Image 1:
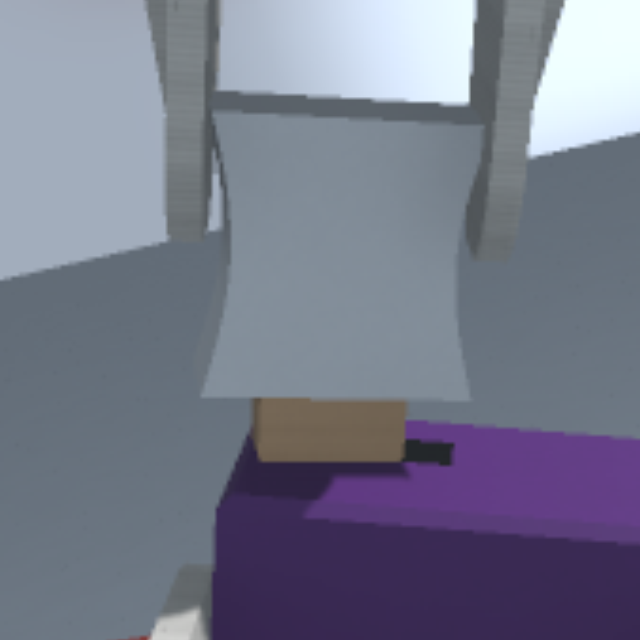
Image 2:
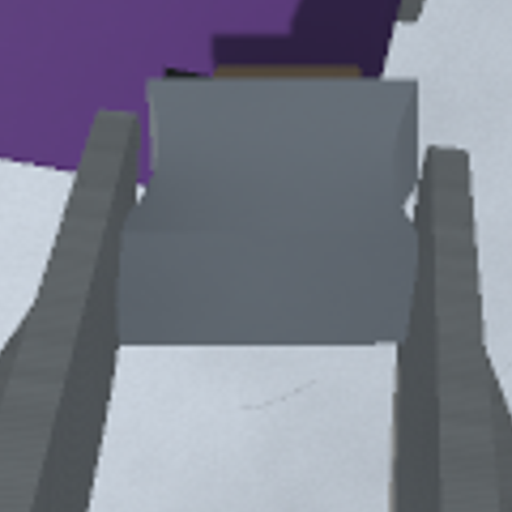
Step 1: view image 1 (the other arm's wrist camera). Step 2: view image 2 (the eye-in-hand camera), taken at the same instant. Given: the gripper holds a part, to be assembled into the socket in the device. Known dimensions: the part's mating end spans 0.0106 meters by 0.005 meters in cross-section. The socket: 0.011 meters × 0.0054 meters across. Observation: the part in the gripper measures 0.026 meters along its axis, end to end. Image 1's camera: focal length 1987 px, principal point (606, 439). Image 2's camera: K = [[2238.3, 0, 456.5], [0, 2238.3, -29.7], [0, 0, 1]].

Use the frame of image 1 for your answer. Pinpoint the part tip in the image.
(326, 451)
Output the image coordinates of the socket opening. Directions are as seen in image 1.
(380, 448)
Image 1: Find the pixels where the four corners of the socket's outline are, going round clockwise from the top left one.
(310, 431), (454, 443), (451, 465), (303, 453)
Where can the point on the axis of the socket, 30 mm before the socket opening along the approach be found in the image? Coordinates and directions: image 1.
(407, 49)
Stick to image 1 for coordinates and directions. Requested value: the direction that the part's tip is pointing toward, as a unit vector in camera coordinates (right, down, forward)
[-0.10, 0.94, 0.31]
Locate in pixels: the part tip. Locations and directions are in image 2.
(288, 94)
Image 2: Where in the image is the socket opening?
(231, 112)
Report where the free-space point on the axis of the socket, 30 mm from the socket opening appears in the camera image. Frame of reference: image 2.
(194, 349)
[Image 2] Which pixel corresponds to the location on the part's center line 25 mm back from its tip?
(267, 284)
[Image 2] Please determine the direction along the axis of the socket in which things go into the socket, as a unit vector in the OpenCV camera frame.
[-0.01, -0.44, 0.90]
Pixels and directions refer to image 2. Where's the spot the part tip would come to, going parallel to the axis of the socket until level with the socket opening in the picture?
(289, 92)
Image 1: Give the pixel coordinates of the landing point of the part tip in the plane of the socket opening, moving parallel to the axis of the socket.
(326, 455)
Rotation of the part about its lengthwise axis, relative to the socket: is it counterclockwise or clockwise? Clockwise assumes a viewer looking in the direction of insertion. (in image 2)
counterclockwise
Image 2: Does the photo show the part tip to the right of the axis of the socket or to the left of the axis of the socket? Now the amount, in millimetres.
right, 4 mm
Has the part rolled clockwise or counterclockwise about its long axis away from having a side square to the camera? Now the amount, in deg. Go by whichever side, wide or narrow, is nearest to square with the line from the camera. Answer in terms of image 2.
counterclockwise, 7°
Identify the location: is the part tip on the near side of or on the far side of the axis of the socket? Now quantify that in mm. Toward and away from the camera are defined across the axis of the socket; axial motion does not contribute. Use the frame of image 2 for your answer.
near side, 2 mm
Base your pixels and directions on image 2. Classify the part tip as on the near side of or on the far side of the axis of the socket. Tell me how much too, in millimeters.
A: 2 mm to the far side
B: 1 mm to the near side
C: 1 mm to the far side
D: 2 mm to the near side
D
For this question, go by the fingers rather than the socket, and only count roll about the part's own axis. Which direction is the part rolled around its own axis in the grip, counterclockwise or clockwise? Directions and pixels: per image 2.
counterclockwise
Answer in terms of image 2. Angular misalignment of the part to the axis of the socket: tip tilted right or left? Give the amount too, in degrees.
0°
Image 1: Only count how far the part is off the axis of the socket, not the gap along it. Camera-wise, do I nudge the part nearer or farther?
farther
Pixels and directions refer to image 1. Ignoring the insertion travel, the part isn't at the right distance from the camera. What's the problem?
It's too close to the camera.
